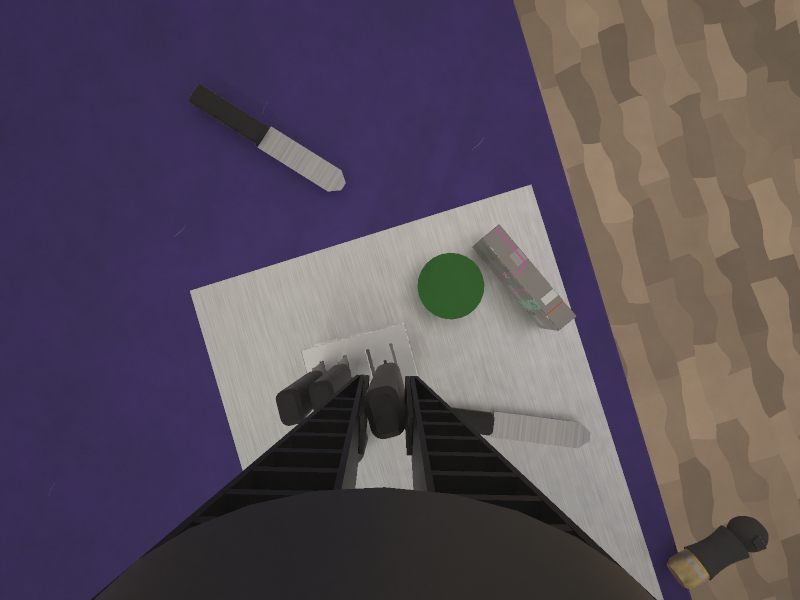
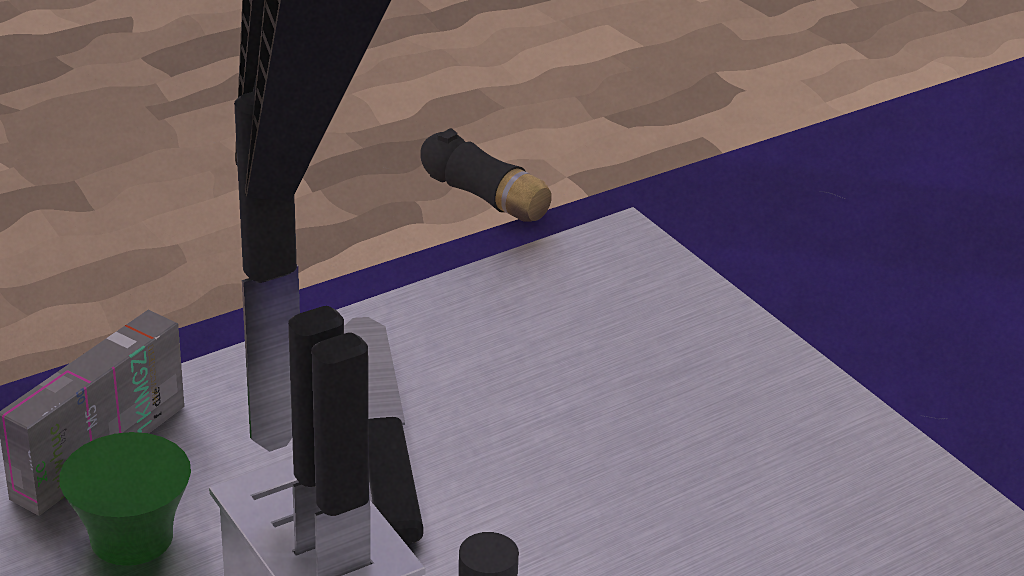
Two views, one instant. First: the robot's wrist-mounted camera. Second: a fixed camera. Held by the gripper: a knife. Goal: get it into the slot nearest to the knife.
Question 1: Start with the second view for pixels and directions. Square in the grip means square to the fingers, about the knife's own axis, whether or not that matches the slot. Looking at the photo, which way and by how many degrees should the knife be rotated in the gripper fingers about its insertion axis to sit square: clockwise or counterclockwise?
clockwise, 16°
